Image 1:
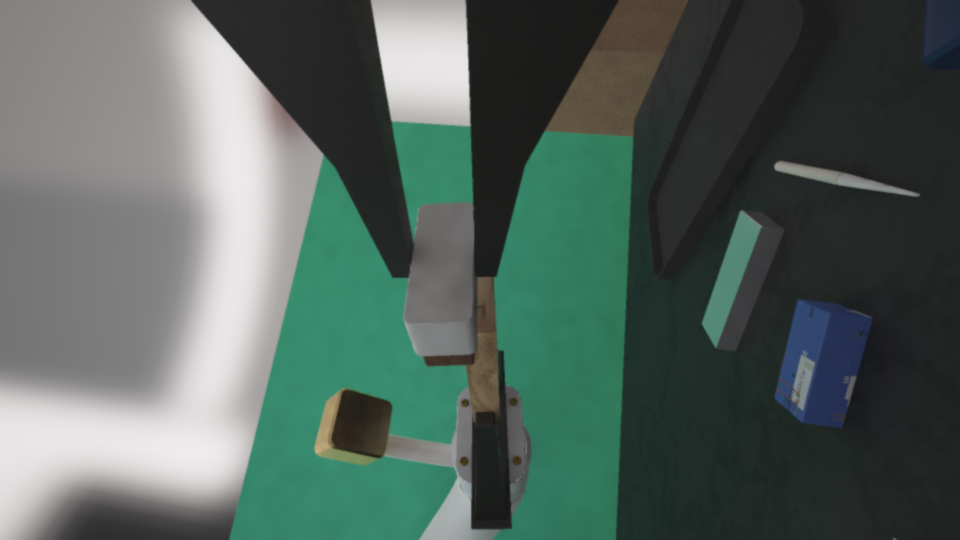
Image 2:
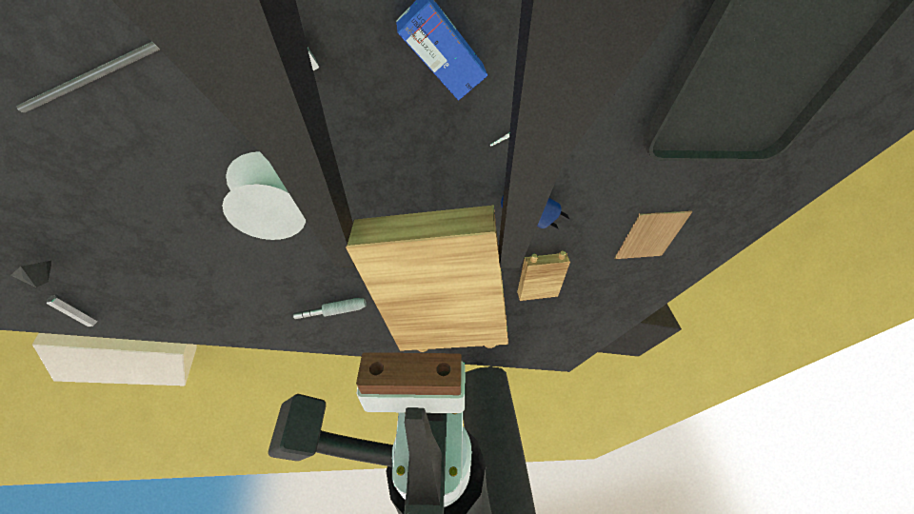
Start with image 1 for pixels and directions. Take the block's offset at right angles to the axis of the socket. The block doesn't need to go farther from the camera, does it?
No, it doesn't.

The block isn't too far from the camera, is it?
Yes, it is.

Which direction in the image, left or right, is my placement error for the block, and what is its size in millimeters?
Right, 9.7 mm

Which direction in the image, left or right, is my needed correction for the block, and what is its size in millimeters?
Left, 9.7 mm

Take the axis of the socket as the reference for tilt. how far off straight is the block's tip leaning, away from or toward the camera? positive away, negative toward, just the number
+8°

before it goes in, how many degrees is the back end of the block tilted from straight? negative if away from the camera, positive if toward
+8°

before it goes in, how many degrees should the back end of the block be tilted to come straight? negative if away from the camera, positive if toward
-8°
